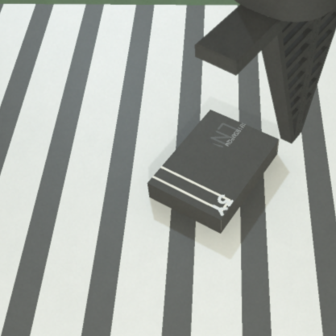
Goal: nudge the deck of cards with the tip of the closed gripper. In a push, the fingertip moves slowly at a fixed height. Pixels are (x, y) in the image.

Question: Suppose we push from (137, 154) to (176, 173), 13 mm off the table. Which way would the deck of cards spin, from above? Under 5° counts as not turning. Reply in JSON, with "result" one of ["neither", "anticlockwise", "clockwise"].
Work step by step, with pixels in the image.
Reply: In the image, it goes mostly right.
The center of mass is at (215, 167).
The push's line passes below the center of mass.
Pushing right, below the center of mass, turns it counterclockwise.
Answer: {"result": "anticlockwise"}
